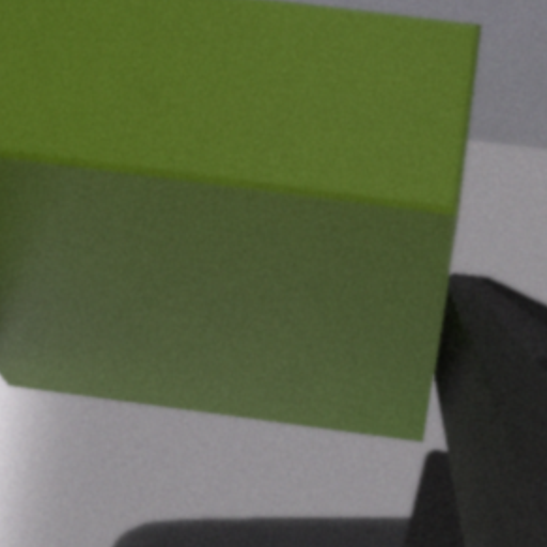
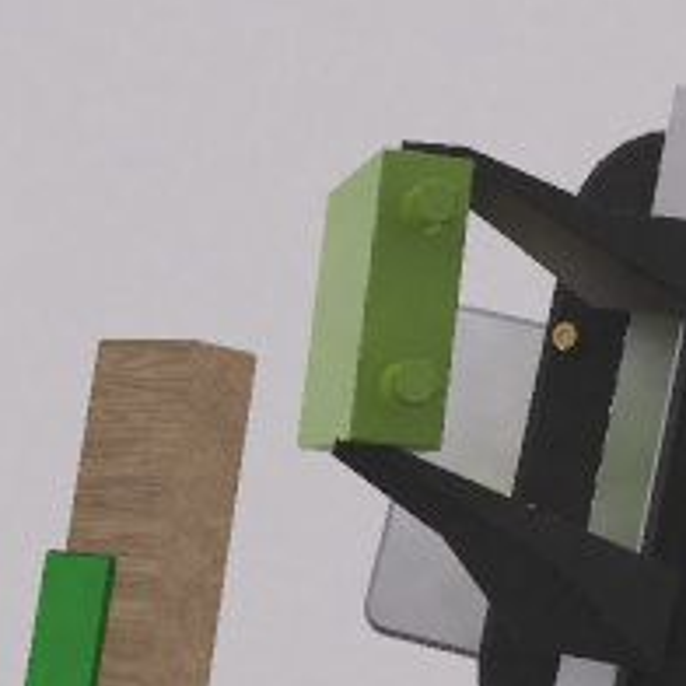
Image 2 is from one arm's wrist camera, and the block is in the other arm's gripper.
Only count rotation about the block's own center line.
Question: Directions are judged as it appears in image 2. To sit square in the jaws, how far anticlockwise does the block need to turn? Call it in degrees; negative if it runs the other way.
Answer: -6
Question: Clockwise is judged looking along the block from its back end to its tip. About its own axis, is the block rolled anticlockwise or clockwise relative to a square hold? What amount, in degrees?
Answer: clockwise, 6°
